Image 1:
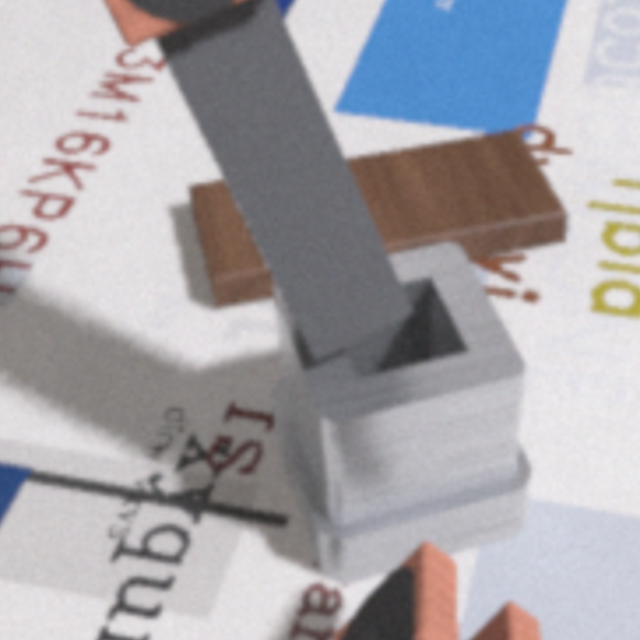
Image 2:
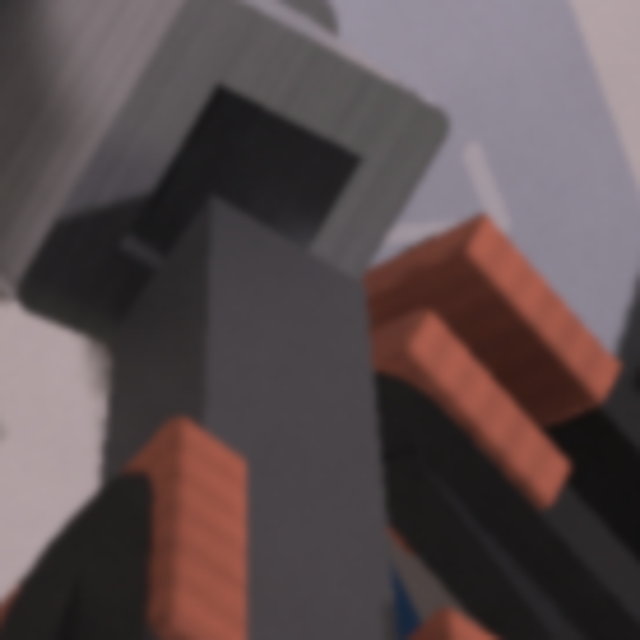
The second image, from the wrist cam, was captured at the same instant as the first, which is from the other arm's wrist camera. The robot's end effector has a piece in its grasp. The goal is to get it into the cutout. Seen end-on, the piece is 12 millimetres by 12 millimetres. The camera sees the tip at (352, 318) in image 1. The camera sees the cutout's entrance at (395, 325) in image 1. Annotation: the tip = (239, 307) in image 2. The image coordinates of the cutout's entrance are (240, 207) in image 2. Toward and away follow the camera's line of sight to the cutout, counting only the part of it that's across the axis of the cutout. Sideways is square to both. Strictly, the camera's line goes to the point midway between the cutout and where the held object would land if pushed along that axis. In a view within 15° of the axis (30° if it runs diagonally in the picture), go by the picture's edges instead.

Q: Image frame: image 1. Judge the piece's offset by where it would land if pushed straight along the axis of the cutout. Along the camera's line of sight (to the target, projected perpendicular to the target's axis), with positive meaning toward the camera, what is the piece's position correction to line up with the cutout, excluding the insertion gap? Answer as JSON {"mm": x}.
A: {"mm": -3}
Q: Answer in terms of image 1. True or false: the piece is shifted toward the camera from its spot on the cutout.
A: True
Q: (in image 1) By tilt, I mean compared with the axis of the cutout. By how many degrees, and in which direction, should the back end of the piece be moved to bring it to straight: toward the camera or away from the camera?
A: 19°, toward the camera
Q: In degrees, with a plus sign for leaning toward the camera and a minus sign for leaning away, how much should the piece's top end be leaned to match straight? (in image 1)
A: +19°
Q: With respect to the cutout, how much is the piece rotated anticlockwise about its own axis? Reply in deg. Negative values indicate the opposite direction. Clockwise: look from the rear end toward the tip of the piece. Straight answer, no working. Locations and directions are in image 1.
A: 2
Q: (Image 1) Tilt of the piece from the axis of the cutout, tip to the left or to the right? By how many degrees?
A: right, 21°
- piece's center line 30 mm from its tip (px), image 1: (236, 73)
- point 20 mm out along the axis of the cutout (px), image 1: (392, 190)
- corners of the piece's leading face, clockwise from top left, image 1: (296, 325), (386, 280), (413, 312), (316, 361)
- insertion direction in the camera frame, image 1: [-0.01, 0.67, 0.74]
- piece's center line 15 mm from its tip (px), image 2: (238, 422)
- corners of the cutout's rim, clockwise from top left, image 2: (217, 81), (363, 157), (261, 327), (111, 260)
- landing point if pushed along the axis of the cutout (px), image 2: (211, 283)
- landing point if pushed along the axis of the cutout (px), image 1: (354, 343)
